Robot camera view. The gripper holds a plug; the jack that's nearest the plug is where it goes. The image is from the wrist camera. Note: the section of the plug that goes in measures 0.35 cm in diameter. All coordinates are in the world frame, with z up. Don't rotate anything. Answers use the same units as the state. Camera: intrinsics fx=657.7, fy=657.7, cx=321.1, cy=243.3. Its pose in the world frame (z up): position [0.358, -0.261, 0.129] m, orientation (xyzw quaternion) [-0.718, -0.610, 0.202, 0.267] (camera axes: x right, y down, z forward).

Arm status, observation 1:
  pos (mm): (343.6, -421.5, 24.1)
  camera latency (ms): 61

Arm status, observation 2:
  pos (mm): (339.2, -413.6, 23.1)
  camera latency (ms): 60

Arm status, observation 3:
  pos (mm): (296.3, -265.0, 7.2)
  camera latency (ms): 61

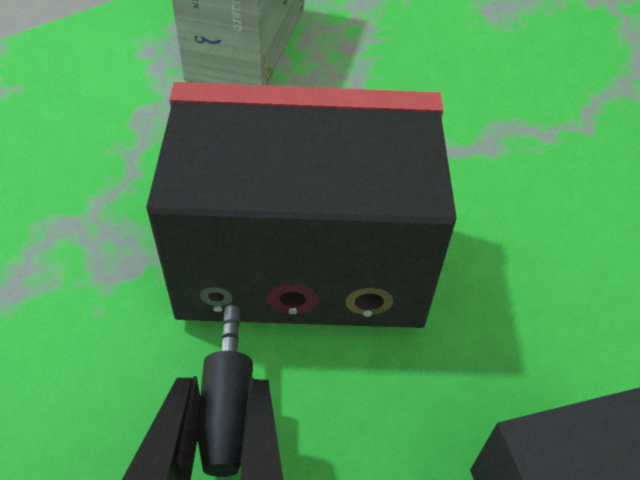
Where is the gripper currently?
(296.3, -265.0, 7.2)

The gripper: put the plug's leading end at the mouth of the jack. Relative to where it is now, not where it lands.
(-5.2, -3.5, -2.5)

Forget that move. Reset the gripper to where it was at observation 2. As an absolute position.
(339.2, -413.6, 23.1)

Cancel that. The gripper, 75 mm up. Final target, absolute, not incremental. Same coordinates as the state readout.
(296.3, -265.0, 82.2)
